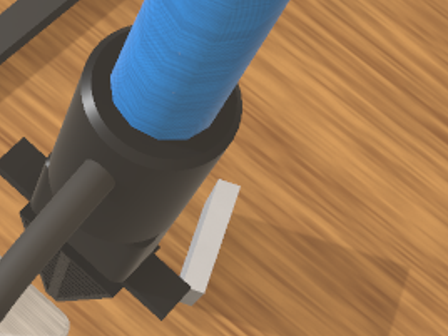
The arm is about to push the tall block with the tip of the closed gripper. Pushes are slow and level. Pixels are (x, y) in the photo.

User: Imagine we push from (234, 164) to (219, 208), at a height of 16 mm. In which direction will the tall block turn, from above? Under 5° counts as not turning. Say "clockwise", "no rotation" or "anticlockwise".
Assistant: no rotation
